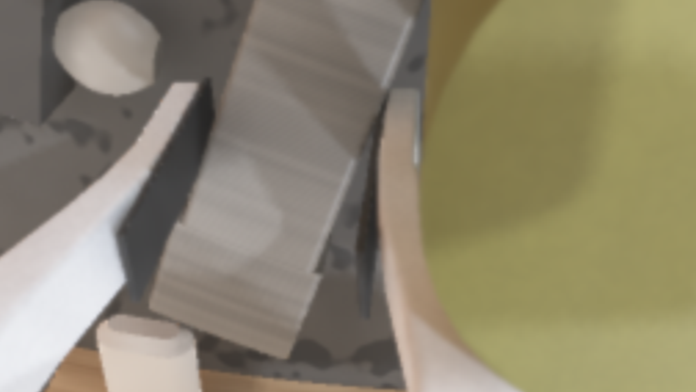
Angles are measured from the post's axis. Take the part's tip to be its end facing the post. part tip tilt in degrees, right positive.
-18
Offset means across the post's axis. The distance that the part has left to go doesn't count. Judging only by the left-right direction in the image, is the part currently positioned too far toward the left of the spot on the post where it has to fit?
No
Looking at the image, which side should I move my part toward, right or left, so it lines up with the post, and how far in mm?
Left, 13 mm
